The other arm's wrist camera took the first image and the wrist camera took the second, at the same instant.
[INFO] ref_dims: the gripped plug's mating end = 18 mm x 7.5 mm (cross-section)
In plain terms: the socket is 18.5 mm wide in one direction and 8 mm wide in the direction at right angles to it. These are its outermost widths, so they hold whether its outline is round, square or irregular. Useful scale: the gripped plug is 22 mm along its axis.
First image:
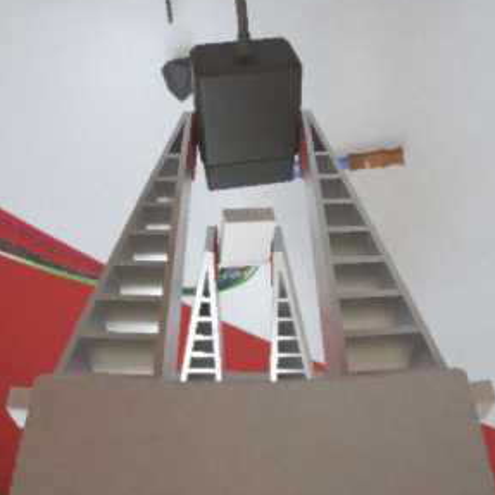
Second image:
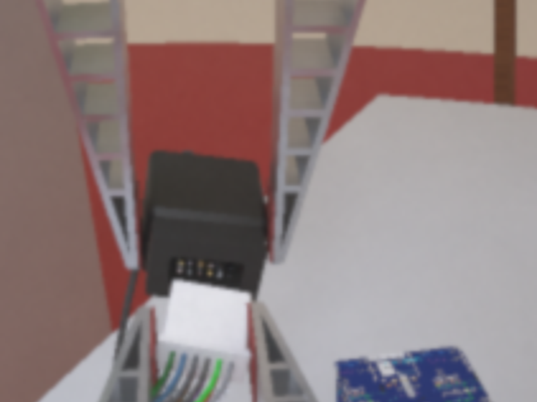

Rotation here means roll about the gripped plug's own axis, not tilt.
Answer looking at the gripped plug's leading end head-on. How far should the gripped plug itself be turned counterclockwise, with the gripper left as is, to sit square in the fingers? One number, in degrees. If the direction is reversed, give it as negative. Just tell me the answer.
-11

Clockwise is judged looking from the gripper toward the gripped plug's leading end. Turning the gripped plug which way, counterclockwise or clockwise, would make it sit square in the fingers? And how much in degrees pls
Counterclockwise, 11°

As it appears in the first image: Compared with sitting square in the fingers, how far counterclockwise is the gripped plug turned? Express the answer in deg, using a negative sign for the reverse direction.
11

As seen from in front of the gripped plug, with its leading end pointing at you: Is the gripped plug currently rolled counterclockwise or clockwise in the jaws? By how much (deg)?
Counterclockwise, 11°
